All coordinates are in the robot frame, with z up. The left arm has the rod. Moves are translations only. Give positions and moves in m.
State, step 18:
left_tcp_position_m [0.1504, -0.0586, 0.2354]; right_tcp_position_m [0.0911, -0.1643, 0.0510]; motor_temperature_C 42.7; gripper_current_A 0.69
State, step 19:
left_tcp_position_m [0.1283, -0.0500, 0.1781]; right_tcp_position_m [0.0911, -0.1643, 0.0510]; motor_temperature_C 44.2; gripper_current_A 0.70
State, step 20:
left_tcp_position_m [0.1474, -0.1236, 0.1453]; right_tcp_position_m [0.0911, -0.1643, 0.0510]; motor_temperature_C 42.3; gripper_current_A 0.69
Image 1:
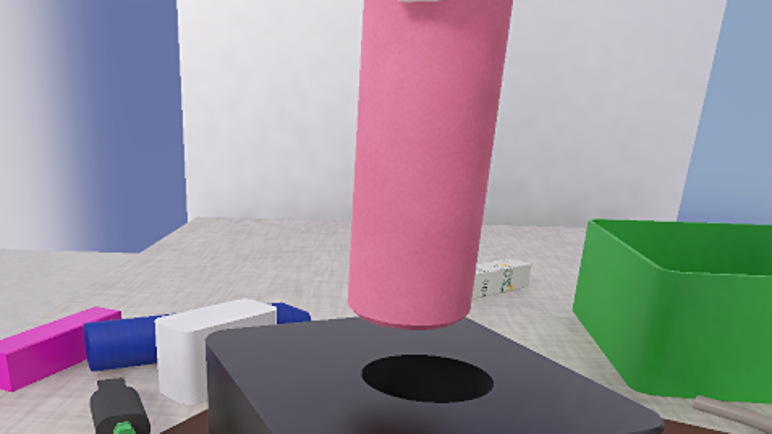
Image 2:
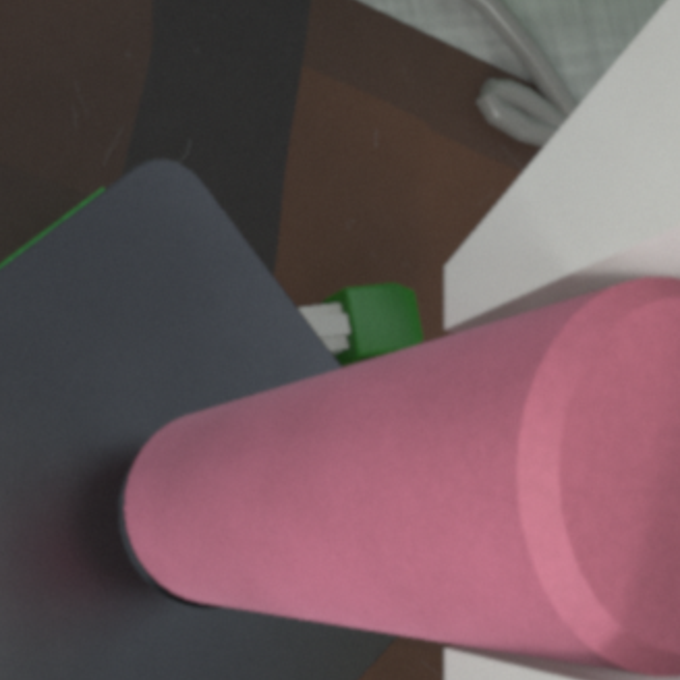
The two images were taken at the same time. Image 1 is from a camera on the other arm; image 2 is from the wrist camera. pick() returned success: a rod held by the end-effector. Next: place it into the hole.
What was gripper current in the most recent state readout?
0.69 A

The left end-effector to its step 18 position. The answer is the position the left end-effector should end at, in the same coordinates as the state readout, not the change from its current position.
[0.1504, -0.0586, 0.2354]
